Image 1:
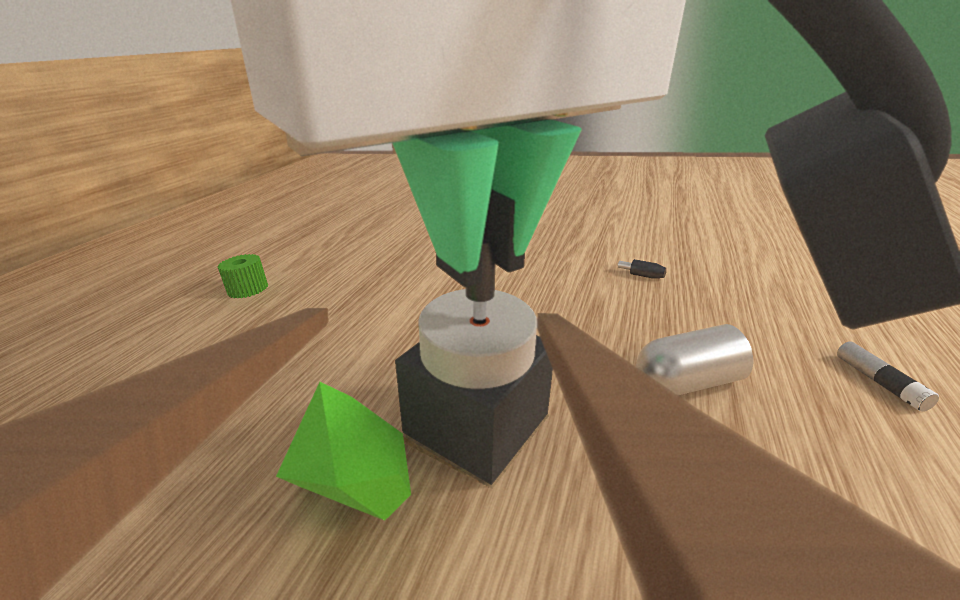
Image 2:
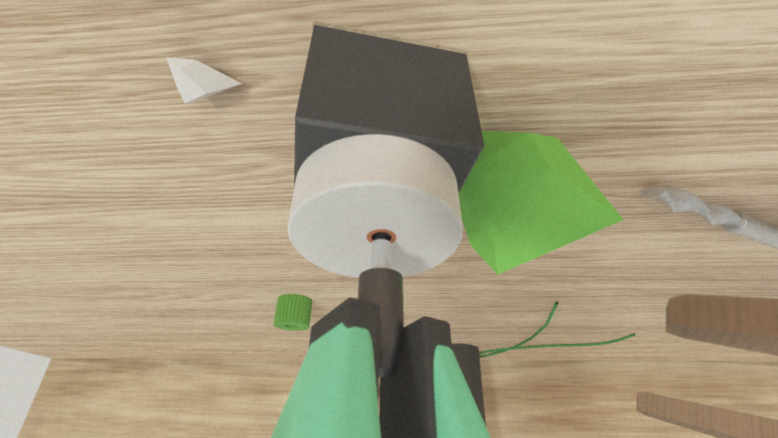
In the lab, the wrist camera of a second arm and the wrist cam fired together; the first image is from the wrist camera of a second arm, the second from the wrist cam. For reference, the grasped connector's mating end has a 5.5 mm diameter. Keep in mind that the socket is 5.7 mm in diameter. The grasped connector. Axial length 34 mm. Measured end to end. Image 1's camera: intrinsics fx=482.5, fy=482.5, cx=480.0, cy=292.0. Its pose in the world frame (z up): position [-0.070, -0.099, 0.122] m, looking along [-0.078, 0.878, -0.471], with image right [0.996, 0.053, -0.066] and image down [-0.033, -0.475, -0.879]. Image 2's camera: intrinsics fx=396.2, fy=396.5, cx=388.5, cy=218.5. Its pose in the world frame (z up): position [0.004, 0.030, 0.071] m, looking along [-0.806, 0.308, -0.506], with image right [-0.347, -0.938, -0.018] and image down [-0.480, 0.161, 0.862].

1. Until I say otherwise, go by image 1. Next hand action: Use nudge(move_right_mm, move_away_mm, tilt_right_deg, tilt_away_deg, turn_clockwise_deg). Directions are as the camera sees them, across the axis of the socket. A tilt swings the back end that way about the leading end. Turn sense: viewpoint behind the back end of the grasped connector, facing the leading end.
nudge(0.0, 0.0, 0, 0, 0)

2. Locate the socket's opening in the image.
[479, 320]

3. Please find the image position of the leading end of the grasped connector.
[479, 317]

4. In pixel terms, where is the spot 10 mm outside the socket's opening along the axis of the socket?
[479, 299]

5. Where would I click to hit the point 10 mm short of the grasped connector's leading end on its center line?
[479, 296]

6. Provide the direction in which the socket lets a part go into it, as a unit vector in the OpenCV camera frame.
[-0.01, 0.85, 0.52]

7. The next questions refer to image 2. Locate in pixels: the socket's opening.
[381, 237]

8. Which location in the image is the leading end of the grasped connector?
[381, 242]

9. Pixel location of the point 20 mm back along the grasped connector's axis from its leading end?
[380, 311]

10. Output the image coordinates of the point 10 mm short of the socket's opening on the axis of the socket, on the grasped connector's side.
[381, 269]

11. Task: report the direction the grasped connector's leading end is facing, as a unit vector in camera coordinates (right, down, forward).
[0.00, -0.81, 0.58]

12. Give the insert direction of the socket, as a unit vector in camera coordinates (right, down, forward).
[0.00, -0.81, 0.58]

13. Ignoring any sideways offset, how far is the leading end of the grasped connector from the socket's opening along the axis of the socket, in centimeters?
0.16 cm

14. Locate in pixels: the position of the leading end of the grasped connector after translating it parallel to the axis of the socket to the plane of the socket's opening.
[381, 237]

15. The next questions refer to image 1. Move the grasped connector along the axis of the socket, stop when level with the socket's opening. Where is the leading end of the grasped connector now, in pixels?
[479, 320]
